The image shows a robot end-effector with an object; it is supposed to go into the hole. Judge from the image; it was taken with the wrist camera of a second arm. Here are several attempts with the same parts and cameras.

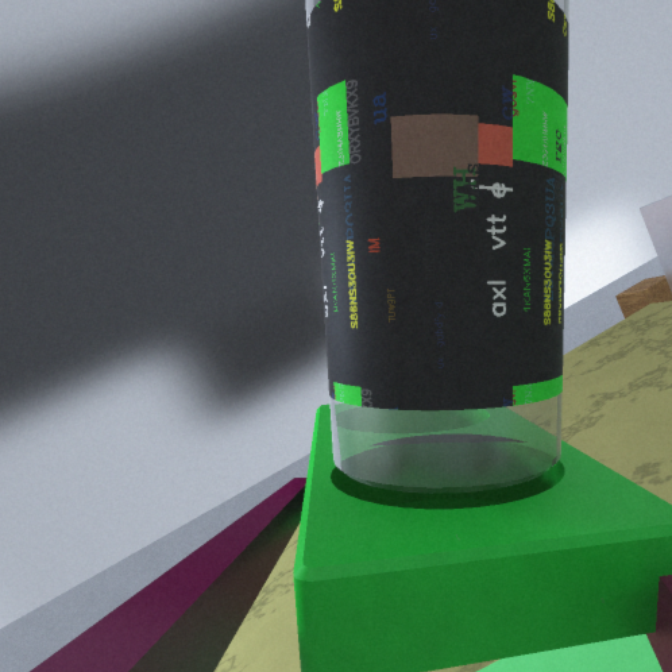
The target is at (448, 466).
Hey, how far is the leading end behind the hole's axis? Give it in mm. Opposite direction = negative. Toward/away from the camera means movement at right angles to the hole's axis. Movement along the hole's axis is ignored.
0.0
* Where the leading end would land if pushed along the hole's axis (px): (448, 466)
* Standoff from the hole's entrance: 2.3 mm

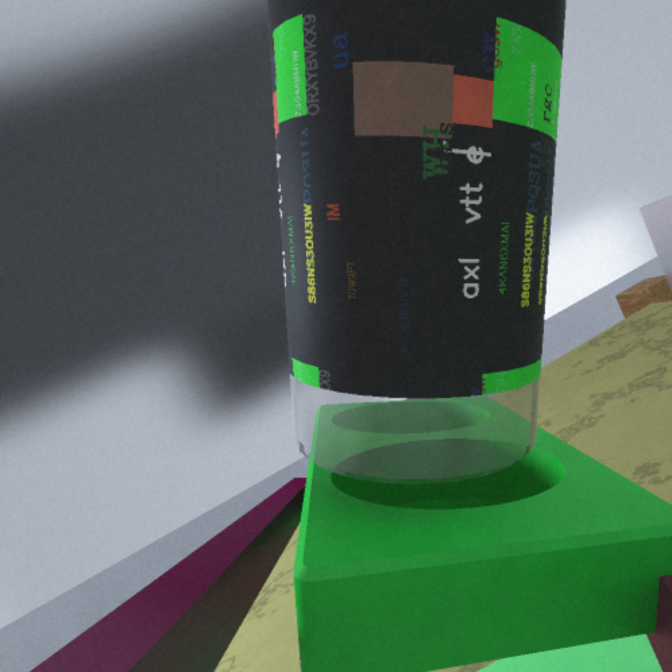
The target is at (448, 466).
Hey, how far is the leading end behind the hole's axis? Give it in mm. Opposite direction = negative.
-5.6
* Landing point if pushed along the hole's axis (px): (418, 474)
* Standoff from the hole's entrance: 8.9 mm

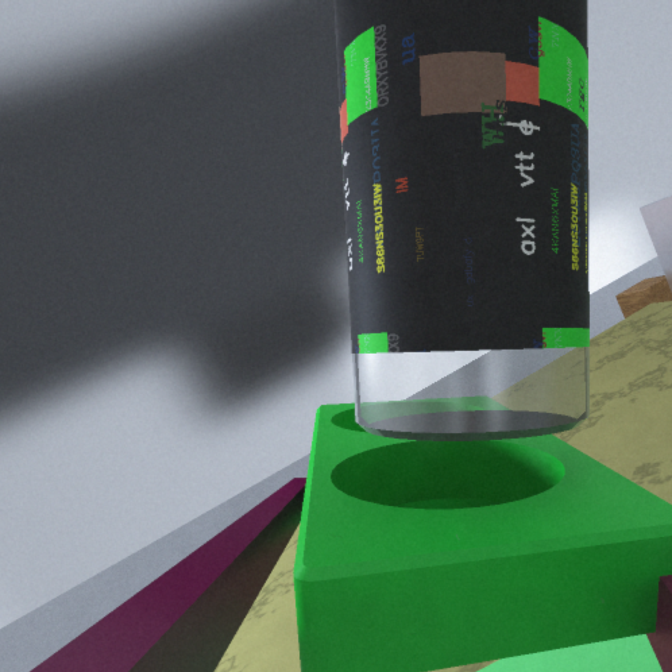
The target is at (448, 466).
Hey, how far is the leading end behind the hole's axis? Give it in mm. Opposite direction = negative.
-2.3
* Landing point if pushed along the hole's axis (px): (473, 468)
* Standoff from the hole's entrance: 11.9 mm

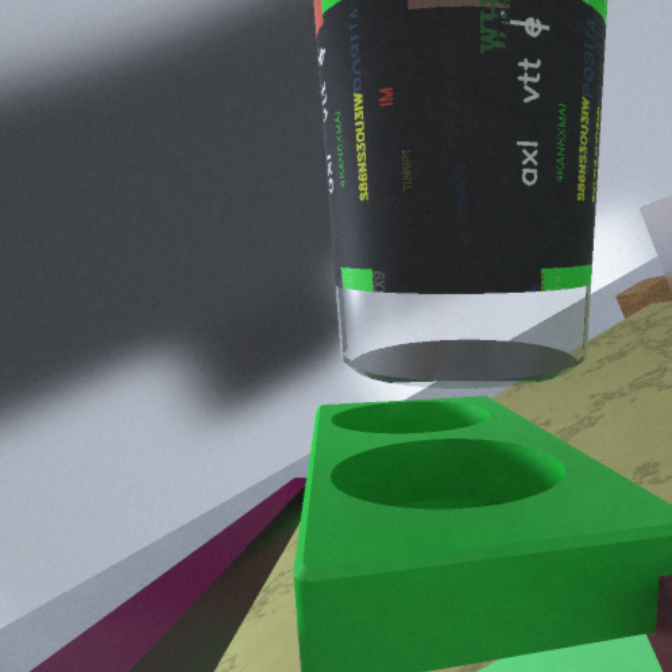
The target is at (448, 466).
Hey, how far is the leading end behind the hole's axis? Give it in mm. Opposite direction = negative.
-5.3
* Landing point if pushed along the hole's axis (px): (466, 472)
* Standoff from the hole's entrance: 27.9 mm

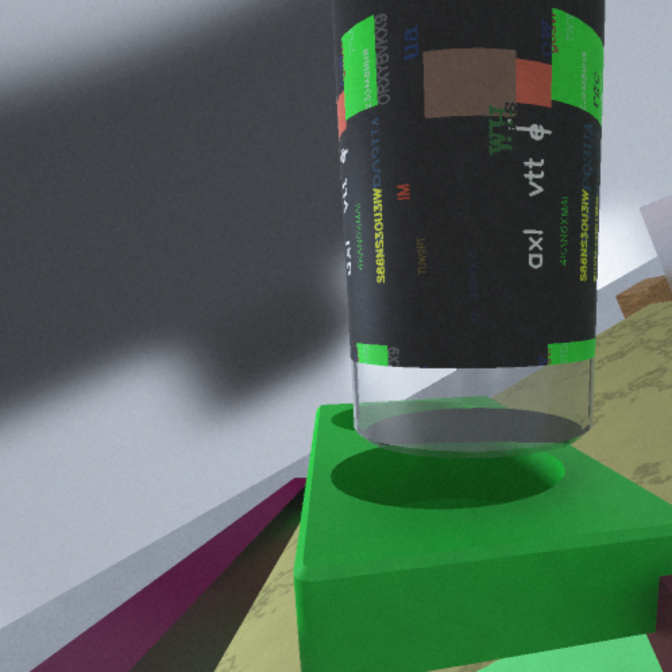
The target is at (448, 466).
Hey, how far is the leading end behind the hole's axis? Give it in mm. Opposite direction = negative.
-4.6
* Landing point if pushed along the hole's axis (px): (474, 471)
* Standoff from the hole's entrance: 11.0 mm

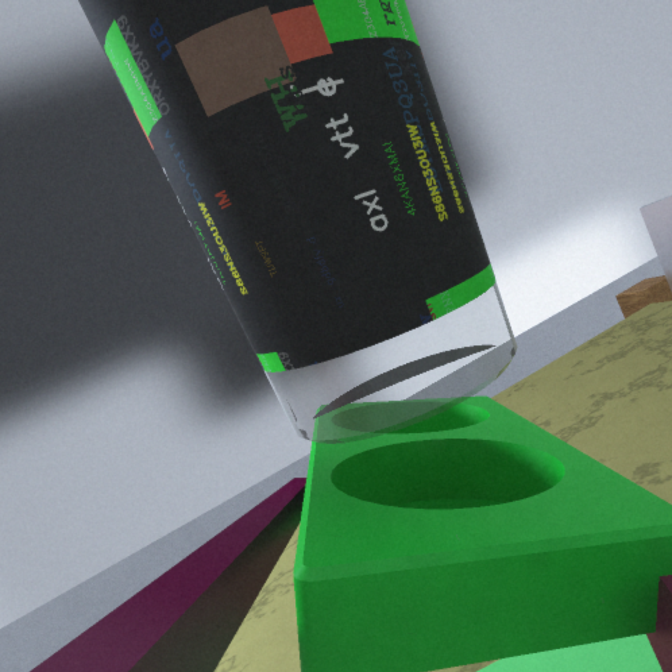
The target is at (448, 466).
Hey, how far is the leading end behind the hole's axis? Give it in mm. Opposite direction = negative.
-1.6
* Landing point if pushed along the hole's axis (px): (411, 469)
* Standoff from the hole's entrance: 20.7 mm

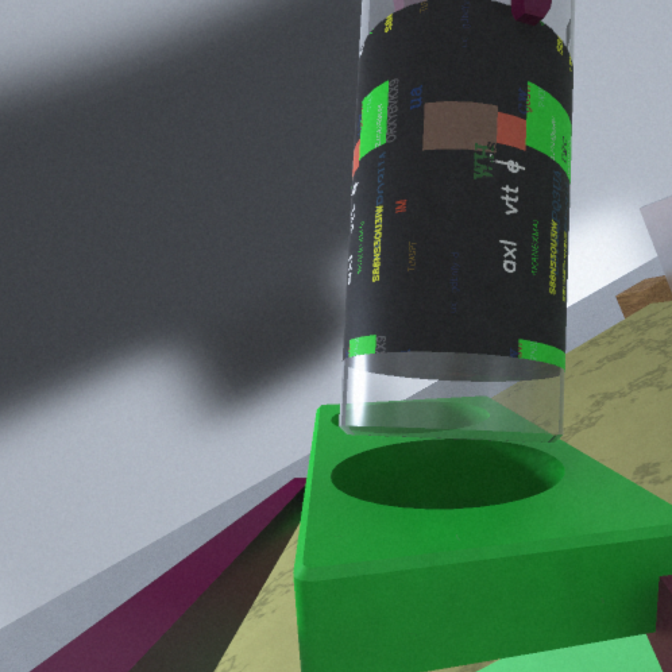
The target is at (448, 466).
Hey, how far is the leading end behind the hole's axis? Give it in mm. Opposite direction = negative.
2.6
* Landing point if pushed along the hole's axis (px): (452, 463)
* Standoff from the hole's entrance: 6.7 mm

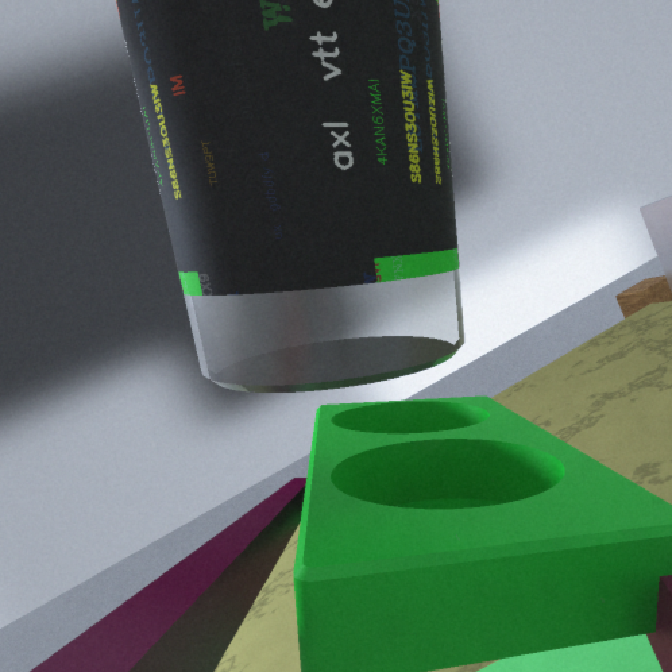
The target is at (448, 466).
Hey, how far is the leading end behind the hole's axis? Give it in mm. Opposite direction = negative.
-8.0
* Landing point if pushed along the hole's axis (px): (347, 482)
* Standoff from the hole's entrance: 29.0 mm
